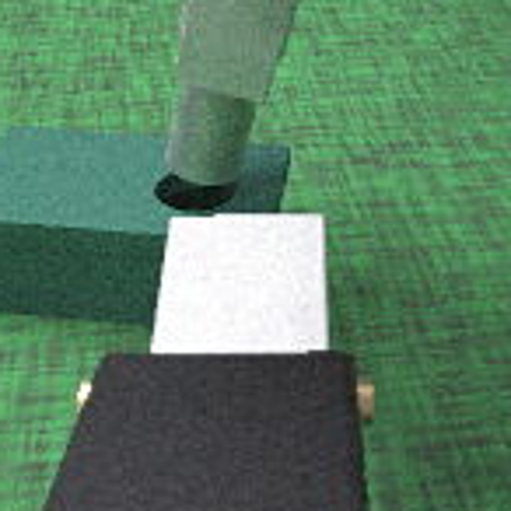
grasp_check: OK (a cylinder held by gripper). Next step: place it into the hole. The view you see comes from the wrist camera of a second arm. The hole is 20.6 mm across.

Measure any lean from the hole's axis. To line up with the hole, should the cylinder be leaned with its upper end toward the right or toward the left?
Its upper end should be leaned toward the left.
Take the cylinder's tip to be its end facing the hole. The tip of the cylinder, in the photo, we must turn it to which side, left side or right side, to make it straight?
right
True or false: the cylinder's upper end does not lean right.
false
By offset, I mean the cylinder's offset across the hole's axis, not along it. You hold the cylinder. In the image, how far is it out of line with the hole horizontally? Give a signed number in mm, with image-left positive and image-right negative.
-2 mm
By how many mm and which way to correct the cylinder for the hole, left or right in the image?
2 mm left
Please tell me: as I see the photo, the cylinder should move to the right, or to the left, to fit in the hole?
To the left
